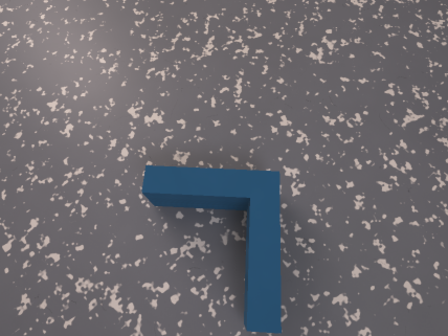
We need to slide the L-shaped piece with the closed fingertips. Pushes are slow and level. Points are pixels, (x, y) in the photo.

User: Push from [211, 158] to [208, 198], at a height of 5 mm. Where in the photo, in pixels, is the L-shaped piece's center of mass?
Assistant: [234, 221]

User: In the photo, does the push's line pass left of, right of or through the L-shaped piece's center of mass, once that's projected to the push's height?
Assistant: Left of it

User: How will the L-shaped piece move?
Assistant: It slides, and turns counterclockwise by about 10° (seen from above).
